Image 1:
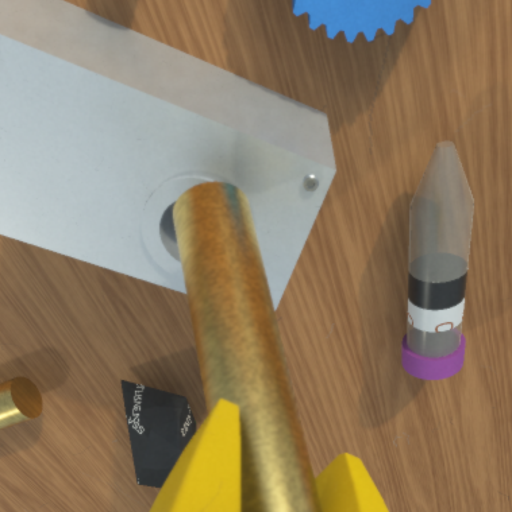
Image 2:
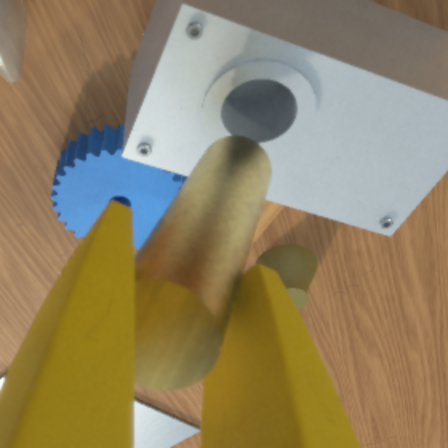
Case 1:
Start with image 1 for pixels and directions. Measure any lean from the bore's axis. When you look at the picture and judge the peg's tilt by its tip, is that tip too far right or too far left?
The tip is too far left.

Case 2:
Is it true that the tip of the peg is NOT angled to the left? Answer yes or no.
no

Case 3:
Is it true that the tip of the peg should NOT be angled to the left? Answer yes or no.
yes

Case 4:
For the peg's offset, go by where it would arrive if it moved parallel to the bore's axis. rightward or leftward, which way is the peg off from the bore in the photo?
rightward

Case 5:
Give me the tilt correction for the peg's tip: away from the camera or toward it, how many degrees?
Away from the camera, 19°

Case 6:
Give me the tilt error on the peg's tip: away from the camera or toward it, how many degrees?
Toward the camera, 19°

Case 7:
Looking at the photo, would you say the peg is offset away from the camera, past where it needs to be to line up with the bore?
No

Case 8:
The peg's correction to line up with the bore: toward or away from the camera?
Away
